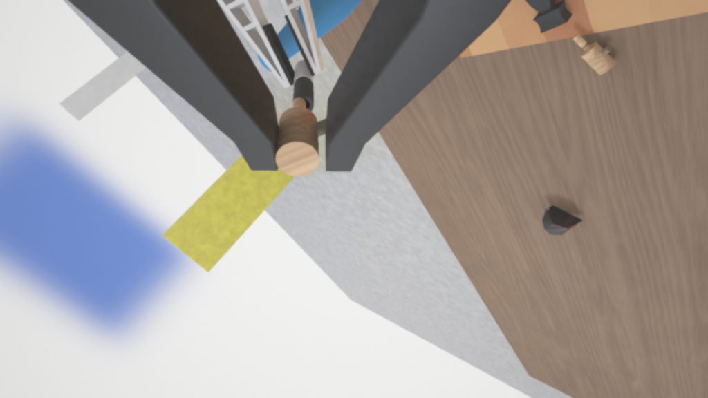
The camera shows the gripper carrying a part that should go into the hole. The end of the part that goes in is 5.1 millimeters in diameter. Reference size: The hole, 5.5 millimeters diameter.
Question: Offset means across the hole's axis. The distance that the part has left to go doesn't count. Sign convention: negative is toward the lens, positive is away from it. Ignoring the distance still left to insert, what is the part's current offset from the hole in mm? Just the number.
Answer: -0.9

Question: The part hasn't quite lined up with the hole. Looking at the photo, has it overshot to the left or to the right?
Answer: It has overshot to the left.

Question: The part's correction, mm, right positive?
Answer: 1.6 mm
